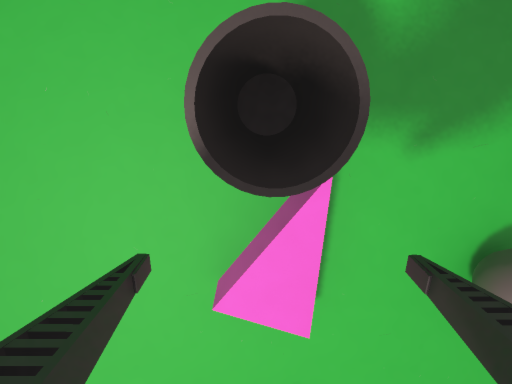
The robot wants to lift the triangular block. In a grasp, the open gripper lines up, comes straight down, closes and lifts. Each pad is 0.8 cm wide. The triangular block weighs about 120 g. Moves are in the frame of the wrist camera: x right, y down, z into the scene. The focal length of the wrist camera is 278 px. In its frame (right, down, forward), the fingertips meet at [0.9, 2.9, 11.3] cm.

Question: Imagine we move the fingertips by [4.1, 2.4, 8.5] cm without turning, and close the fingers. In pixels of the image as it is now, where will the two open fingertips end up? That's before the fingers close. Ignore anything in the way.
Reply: [253, 265] and [398, 266]

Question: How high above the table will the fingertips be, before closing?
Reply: 1.6 cm

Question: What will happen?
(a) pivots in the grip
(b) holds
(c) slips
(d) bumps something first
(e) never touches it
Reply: d

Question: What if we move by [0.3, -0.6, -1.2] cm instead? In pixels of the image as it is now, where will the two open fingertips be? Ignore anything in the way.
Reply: [146, 252] and [431, 254]

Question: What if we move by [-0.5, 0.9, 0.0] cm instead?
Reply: [137, 283] and [393, 284]

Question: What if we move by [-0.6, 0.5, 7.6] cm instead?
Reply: [184, 240] and [337, 241]

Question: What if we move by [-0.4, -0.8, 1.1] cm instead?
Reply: [151, 238] and [384, 239]
